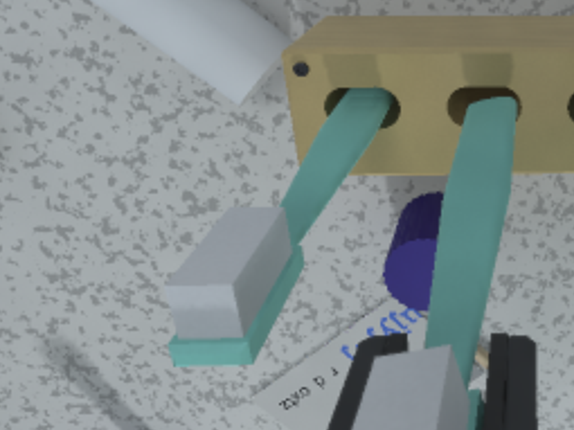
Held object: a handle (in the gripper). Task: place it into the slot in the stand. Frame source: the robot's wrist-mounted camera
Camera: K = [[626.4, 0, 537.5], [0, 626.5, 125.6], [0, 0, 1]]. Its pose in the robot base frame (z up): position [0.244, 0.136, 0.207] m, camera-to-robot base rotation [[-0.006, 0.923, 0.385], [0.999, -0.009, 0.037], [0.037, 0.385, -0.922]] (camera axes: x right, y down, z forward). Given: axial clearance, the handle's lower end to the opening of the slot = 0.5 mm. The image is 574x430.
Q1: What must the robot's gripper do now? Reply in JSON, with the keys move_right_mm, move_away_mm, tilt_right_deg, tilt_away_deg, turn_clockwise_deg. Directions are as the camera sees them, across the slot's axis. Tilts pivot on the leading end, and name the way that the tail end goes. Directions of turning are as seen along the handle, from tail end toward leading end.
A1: {"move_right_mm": -2.2, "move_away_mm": 1.6, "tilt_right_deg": 2, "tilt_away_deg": 0, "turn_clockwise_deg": 12}

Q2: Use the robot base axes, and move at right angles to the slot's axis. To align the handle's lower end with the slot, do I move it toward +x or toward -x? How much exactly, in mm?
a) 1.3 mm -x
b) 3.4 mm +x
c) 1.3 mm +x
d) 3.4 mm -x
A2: c

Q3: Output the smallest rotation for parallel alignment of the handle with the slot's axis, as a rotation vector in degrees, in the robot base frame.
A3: [-2, 0, 0]

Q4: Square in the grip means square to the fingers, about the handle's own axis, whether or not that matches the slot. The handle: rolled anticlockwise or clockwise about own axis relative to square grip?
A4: anticlockwise

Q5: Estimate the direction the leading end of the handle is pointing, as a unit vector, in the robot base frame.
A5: [0.00, 0.03, -1.00]
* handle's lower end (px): (492, 103)
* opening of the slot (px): (484, 107)
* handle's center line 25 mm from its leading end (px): (486, 139)
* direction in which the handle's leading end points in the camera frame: [-0.01, -0.39, 0.92]
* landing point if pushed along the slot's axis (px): (492, 103)
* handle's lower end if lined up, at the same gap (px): (484, 108)
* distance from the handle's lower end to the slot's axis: 2.8 mm
